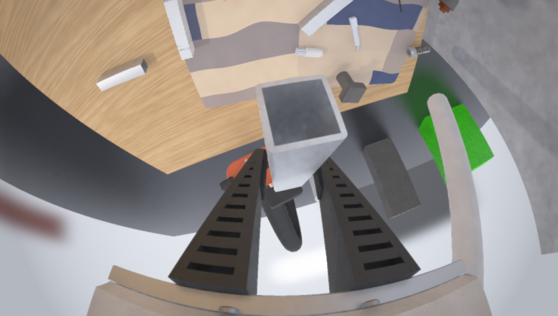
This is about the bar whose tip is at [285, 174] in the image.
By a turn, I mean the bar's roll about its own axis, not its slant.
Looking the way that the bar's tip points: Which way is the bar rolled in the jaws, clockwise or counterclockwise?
Counterclockwise

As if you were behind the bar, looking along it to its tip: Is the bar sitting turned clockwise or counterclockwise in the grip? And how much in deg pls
Counterclockwise, 12.9 degrees

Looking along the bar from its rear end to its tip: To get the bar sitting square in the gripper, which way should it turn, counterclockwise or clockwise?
Clockwise
